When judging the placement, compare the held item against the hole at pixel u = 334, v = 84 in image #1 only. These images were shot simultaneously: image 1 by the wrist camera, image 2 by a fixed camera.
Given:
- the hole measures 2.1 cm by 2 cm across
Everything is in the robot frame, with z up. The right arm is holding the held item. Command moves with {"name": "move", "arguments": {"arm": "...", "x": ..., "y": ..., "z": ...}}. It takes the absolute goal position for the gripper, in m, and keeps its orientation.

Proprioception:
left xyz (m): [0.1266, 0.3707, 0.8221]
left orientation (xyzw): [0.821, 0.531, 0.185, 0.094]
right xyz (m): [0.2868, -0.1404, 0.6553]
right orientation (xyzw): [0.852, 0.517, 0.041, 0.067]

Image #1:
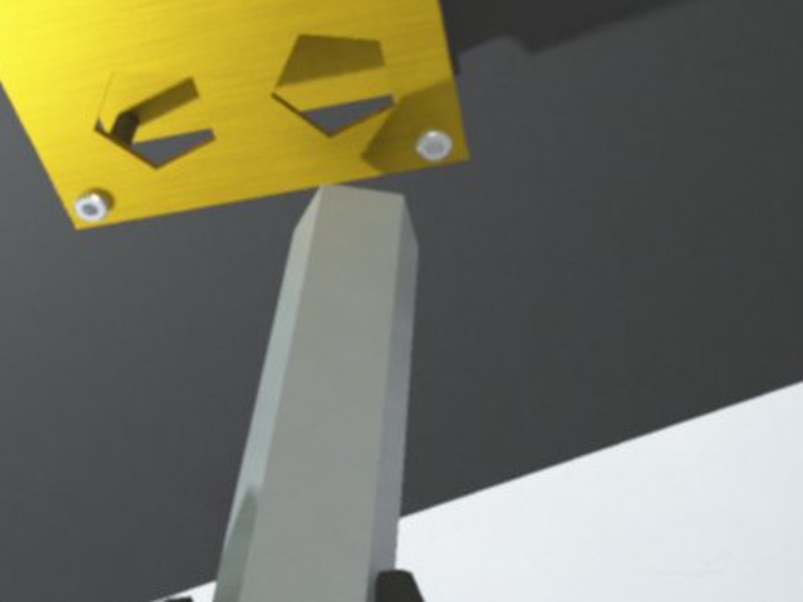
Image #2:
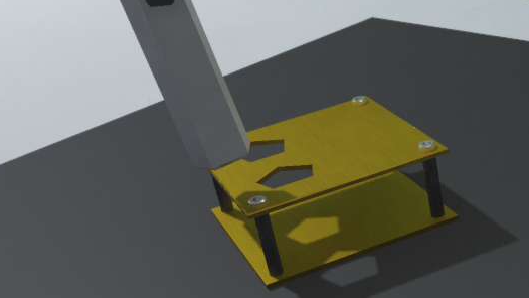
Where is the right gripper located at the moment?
[0.2868, -0.1404, 0.6553]
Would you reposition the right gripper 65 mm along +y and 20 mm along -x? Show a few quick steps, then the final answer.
Now at [0.2868, -0.1404, 0.6553]
Move by [-0.0200, 0.0650, 0.0000]
x: 0.2868 - 0.0200 = 0.2668
y: -0.1404 + 0.0650 = -0.0754
z: 0.6553 + 0.0000 = 0.6553
=> {"name": "move", "arguments": {"arm": "right", "x": 0.2668, "y": -0.0754, "z": 0.6553}}
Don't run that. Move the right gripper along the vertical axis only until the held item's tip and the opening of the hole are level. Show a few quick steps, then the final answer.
Now at [0.2868, -0.1404, 0.6553]
Move by [0.0000, 0.0000, -0.0126]
x: 0.2868 + 0.0000 = 0.2868
y: -0.1404 + 0.0000 = -0.1404
z: 0.6553 - 0.0126 = 0.6427
=> {"name": "move", "arguments": {"arm": "right", "x": 0.2868, "y": -0.1404, "z": 0.6427}}
